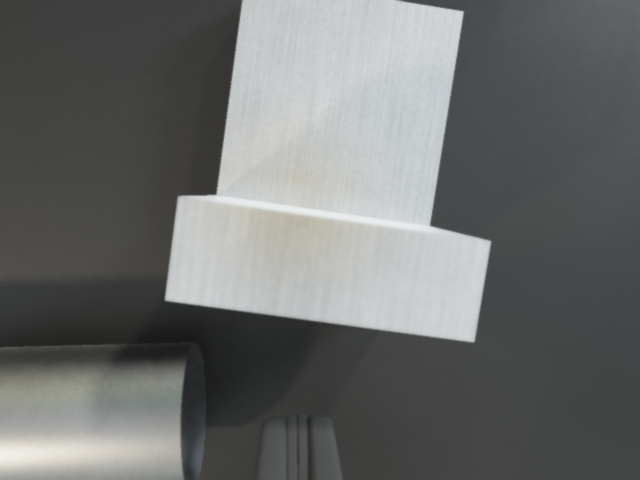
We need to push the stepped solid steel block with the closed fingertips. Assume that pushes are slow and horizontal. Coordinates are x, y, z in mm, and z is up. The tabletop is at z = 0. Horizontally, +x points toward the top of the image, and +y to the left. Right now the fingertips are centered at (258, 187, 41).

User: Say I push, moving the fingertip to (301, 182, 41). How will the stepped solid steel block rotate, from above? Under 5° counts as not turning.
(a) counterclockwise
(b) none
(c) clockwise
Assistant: b

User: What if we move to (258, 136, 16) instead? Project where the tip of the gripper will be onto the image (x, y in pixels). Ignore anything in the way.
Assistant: (490, 387)

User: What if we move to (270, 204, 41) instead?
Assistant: (222, 374)

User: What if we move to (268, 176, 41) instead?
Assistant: (349, 383)
